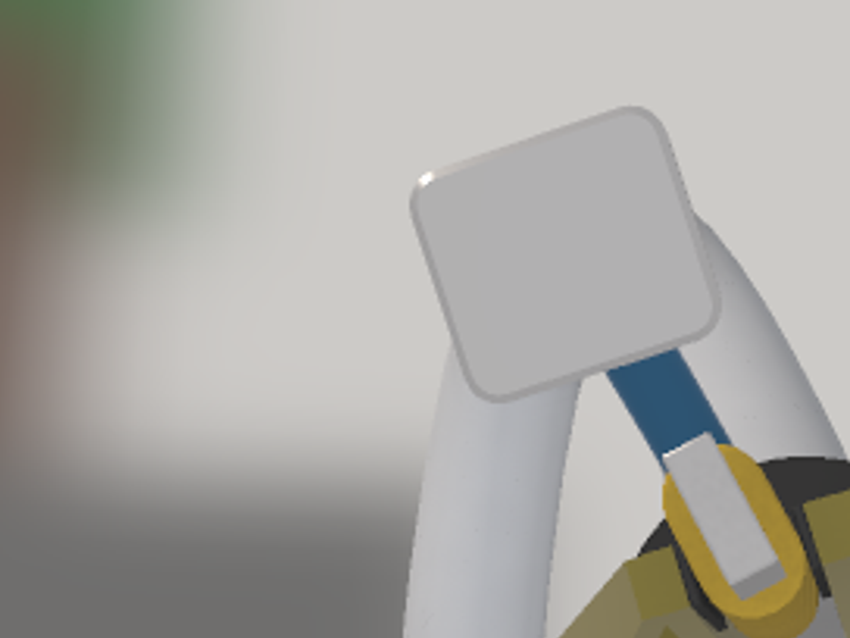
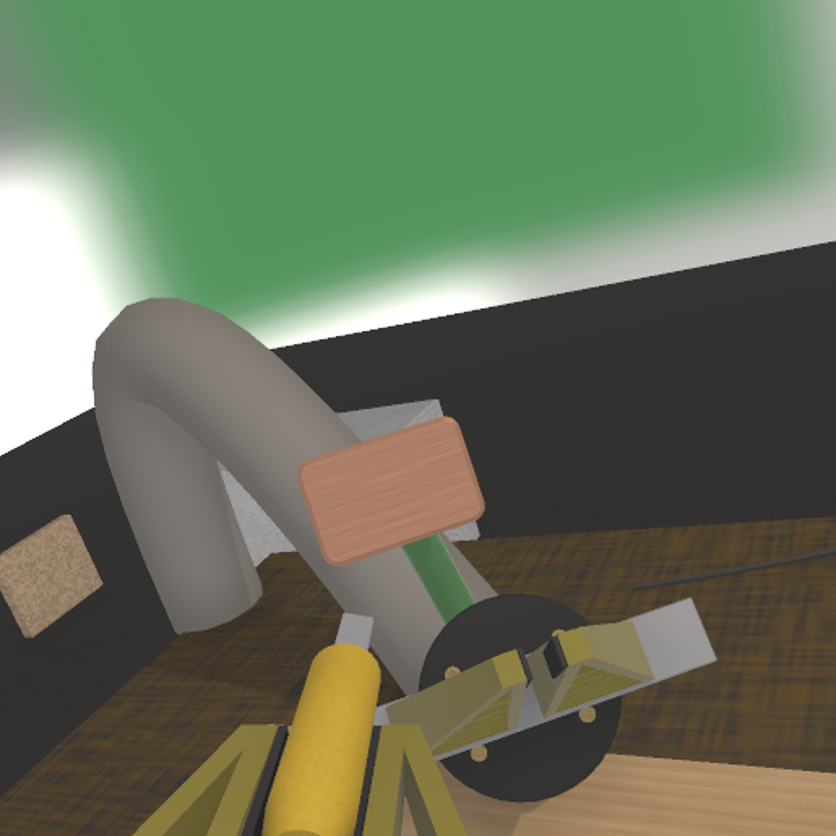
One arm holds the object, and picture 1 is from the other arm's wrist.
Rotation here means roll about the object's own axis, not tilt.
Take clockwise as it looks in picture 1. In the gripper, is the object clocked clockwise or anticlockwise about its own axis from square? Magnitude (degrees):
anticlockwise, 11 deg
